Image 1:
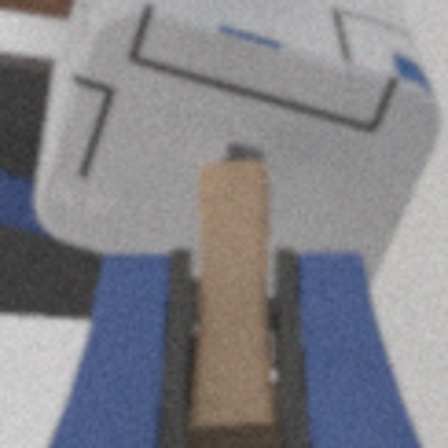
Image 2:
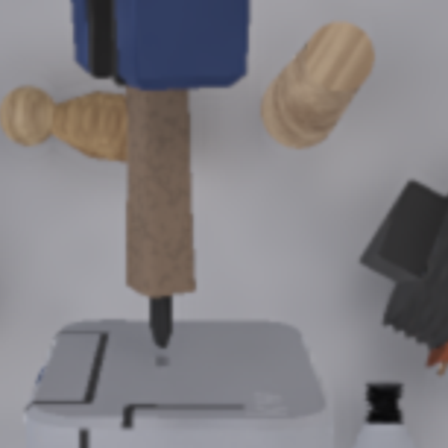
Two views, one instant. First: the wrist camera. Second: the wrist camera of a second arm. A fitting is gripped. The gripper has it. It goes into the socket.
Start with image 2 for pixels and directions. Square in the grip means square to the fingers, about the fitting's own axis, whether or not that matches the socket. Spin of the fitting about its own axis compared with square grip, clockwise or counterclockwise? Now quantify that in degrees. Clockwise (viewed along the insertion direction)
counterclockwise, 5 degrees
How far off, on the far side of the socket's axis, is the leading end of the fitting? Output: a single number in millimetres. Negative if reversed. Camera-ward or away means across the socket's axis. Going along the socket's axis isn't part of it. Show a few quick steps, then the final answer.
Image 2: tip at (161,346), socket at (160,361)
Image 1: tip at (233,158), socket at (246,152)
Let g be the gap along the axis, d the offset away from image 2's camera, and s the offset to the right in image 2
s ≈ 0.0 mm
In image 2 it looks 1.8 mm out along the axis: 0.96 g + 0.27 d = 1.8
In image 1 it looks -1.5 mm across the axis (right is positive): 0.92 d - 0.39 s = -1.5
Solving: g = 2.3 mm, d = -1.6 mm
Final answer: -1.6
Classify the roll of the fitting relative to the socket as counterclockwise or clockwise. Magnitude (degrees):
counterclockwise, 24 degrees
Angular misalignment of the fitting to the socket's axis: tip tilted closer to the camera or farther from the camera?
farther
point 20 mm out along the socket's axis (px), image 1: (255,243)
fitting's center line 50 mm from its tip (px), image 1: (235,425)
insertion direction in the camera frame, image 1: [-0.02, -0.48, 0.88]
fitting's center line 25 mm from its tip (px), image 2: (158,129)
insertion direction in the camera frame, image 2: [0.00, 0.96, 0.29]
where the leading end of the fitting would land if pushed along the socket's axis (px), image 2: (160,364)
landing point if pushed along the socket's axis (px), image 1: (233,149)
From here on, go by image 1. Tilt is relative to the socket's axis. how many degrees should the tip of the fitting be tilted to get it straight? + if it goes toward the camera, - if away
+2°
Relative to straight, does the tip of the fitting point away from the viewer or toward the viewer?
away
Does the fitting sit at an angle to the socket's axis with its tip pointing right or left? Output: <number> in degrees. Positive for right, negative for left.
2
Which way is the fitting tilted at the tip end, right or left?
Right
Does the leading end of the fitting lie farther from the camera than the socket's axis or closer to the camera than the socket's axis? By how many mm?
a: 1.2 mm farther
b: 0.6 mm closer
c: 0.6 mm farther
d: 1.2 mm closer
b
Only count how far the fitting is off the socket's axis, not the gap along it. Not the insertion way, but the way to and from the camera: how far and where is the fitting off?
0.6 mm too close to the camera
